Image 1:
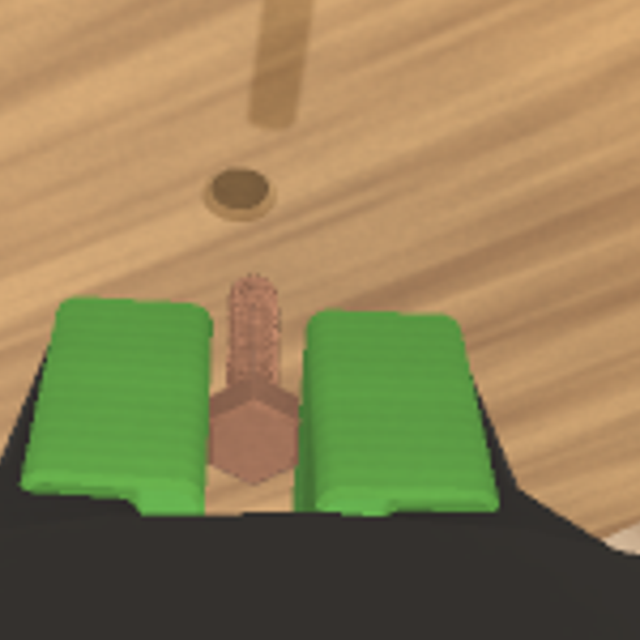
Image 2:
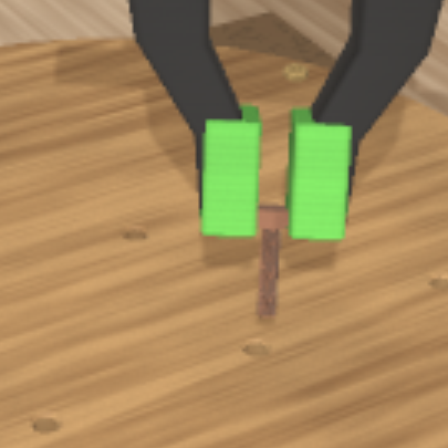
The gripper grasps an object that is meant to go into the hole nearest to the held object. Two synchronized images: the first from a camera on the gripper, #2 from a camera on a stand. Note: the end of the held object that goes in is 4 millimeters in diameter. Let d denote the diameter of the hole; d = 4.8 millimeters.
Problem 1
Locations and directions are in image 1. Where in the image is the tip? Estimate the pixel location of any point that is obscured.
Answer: (253, 296)
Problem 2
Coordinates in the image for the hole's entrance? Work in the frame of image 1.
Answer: (239, 195)
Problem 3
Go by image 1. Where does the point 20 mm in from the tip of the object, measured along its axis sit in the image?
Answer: (253, 431)
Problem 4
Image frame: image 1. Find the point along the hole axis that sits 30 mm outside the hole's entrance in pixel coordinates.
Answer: (231, 485)
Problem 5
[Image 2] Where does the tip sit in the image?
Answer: (266, 314)
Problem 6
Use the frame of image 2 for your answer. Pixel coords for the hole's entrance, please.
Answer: (256, 347)
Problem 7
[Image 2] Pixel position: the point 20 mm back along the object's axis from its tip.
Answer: (271, 217)
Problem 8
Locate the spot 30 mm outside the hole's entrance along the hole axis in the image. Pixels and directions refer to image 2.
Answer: (266, 223)
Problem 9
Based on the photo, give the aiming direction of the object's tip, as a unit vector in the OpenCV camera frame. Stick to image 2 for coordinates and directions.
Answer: [-0.06, 0.95, 0.31]
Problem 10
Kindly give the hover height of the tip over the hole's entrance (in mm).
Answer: 9.6 mm
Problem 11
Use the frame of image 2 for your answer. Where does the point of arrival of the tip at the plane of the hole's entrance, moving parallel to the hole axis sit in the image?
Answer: (263, 353)
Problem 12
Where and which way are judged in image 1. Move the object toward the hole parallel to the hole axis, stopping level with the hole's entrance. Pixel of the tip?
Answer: (255, 212)
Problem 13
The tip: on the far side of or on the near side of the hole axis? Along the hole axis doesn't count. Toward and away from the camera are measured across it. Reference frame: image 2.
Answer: near side
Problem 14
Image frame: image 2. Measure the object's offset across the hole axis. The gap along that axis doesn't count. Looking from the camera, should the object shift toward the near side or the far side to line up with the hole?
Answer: Far side
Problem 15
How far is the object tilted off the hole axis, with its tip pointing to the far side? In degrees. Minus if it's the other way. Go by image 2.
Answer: -19
